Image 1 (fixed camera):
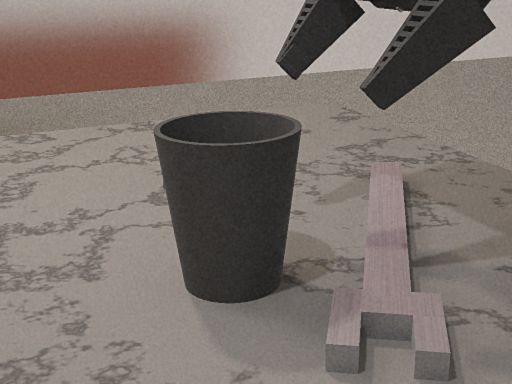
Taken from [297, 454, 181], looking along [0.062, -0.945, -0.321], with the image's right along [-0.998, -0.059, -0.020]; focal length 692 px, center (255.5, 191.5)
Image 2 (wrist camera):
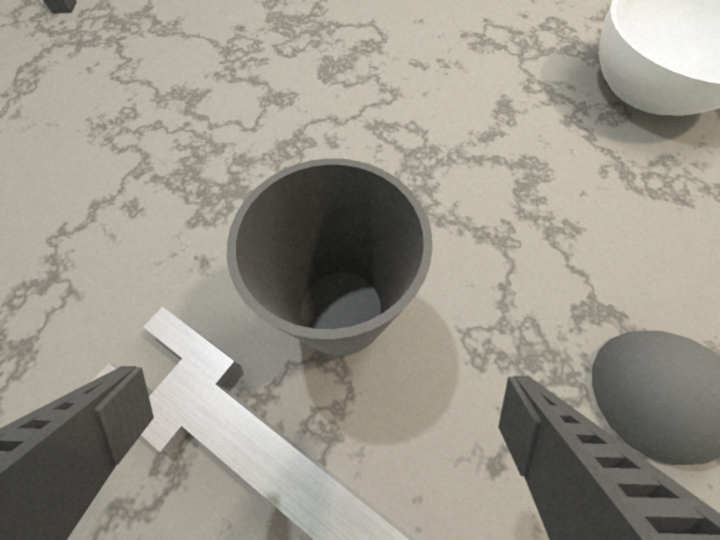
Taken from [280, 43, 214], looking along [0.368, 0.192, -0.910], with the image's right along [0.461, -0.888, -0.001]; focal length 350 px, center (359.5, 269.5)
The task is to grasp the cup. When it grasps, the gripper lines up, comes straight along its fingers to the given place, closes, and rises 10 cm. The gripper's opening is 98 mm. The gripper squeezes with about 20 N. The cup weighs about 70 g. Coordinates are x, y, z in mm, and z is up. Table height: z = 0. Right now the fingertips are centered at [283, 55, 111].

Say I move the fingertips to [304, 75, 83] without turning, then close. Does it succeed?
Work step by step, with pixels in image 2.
Open fingertips: [187, 323] and [441, 329]
Their height above the table: 83 mm
Way in: clear.
The fingers overlap it by 12 mm from their tips.
They meet a corner or a slope.
That's too steep for friction to hold.
Answer: No.
